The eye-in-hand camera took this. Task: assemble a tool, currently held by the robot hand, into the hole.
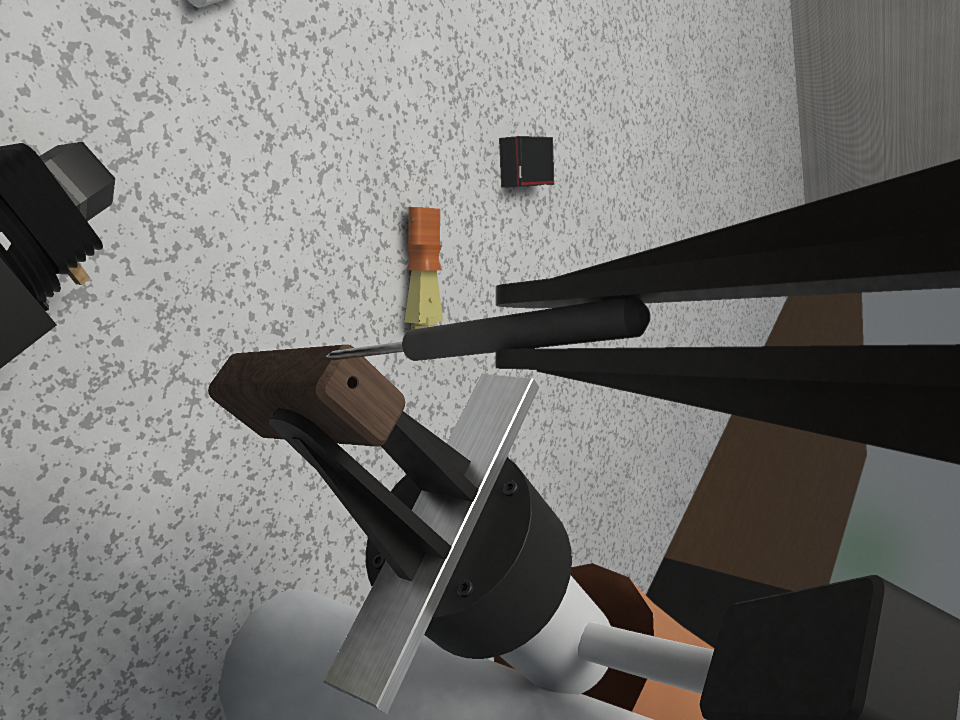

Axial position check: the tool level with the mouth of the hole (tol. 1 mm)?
Yes
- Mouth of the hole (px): (353, 383)
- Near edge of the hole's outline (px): (348, 383)
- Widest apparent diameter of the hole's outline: 12 px
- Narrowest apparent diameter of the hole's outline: 10 px
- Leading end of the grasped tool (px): (326, 356)
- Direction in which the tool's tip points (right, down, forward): [-0.71, 0.07, 0.70]

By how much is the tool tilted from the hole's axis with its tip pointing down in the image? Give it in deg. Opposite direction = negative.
+2

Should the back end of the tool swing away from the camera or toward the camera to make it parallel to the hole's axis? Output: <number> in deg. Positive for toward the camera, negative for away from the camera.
-1

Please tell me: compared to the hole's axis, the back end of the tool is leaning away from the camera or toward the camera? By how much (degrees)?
Toward, 1 degree

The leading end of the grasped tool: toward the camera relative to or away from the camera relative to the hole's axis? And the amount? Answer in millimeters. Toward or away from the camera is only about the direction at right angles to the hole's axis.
Toward, 7.2 mm

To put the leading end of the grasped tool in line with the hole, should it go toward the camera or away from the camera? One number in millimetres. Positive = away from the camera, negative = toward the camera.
+7.2
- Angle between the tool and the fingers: 4 degrees
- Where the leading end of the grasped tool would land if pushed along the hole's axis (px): (326, 356)
